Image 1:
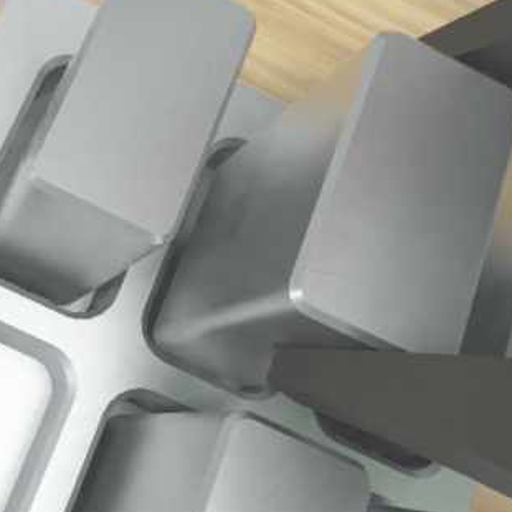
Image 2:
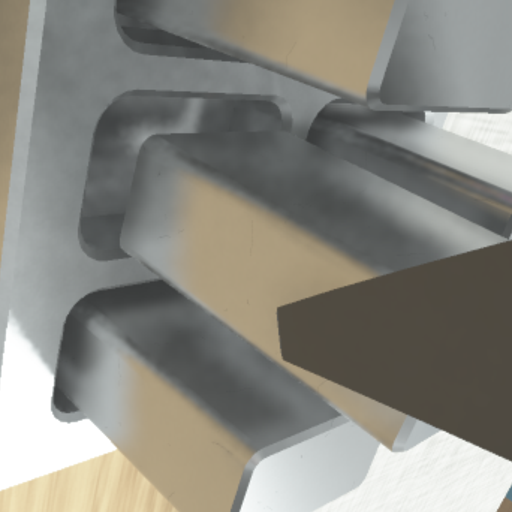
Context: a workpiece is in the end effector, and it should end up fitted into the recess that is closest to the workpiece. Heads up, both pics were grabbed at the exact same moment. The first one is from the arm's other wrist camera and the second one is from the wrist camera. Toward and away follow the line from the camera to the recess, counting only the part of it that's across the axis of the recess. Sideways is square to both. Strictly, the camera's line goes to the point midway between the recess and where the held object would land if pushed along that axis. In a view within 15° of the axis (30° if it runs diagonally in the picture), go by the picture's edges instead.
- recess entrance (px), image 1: (245, 263)
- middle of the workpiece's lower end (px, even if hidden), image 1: (235, 270)
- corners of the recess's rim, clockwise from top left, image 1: (220, 133), (339, 194), (272, 404), (139, 342)
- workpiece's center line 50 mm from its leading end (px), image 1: (386, 205)
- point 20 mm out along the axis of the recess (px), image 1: (298, 240)
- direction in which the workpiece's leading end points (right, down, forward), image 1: [-0.20, 0.23, 0.95]
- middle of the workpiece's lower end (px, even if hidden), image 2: (206, 186)
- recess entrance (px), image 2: (193, 175)
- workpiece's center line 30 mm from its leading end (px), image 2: (338, 265)
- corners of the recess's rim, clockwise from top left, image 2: (106, 97), (294, 103), (257, 233), (80, 257)
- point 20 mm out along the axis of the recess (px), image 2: (275, 221)
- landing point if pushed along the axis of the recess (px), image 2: (201, 183)
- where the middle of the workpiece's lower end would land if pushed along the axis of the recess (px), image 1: (233, 272)

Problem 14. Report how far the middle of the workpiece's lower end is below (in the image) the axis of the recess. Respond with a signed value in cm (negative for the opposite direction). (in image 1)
0.05

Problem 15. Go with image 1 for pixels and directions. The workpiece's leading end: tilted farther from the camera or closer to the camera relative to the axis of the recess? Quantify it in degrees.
farther, 3.2 deg

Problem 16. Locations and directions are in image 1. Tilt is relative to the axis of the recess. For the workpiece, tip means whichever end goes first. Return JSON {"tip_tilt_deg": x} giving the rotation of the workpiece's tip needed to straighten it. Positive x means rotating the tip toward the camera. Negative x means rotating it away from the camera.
{"tip_tilt_deg": 3.2}

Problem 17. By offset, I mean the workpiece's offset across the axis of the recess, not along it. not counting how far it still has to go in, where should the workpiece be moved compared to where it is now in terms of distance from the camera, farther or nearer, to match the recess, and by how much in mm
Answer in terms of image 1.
farther, 2.9 mm

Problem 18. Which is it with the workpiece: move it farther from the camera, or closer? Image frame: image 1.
Move it farther from the camera, 2.9 mm.

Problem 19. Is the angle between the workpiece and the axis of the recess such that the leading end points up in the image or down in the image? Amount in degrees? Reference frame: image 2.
up, 1.2 deg
